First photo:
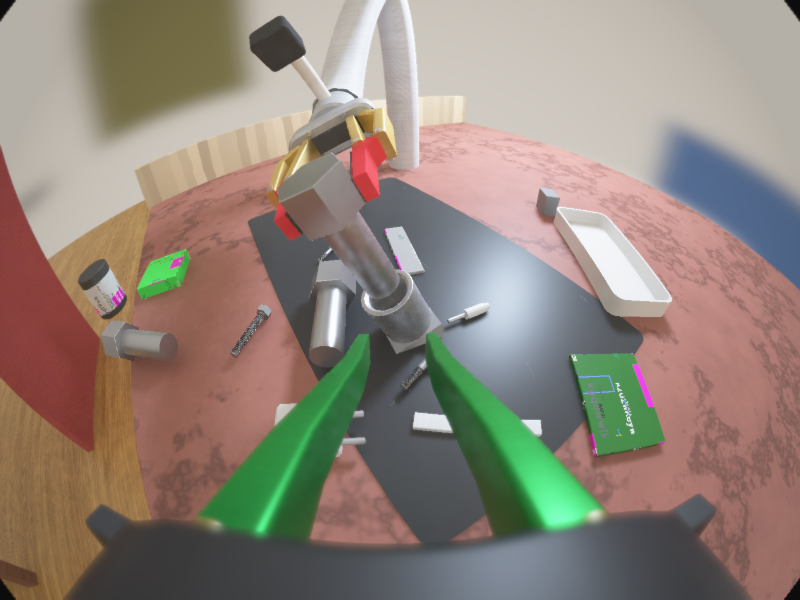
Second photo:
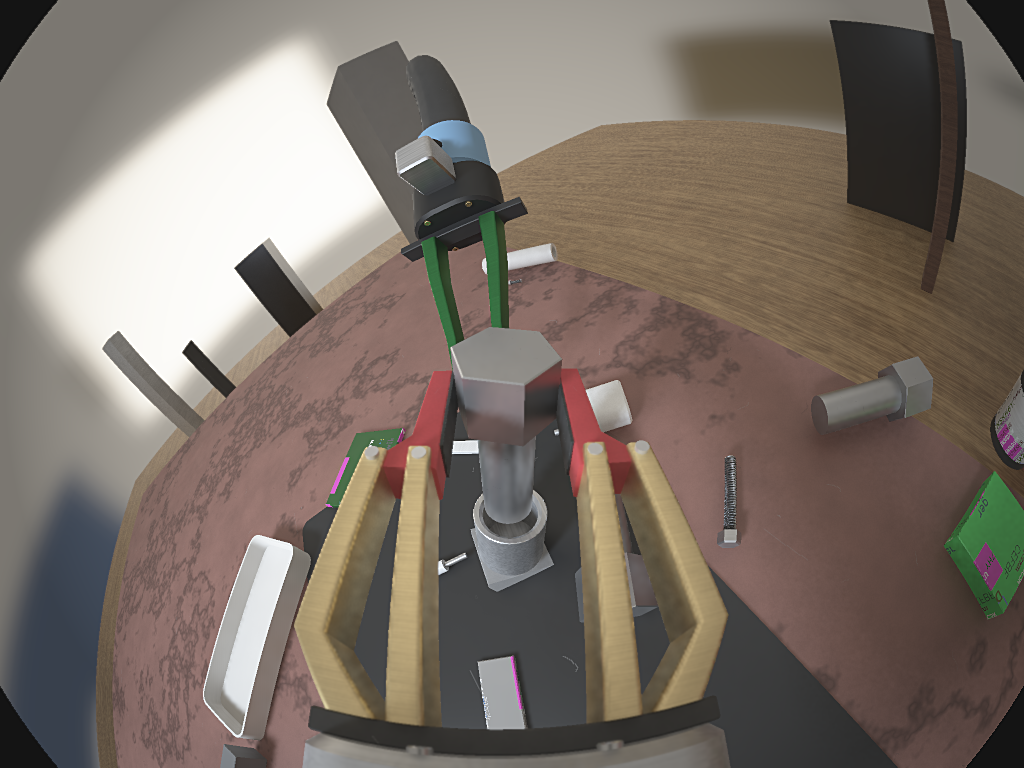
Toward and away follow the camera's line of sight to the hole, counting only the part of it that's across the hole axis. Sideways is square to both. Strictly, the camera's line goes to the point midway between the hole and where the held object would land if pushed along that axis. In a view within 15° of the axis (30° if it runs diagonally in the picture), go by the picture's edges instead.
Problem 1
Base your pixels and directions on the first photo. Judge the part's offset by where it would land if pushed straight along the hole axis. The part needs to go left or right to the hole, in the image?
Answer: Left
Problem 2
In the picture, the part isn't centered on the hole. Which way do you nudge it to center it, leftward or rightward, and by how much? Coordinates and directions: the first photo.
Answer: Leftward, 1.0 mm
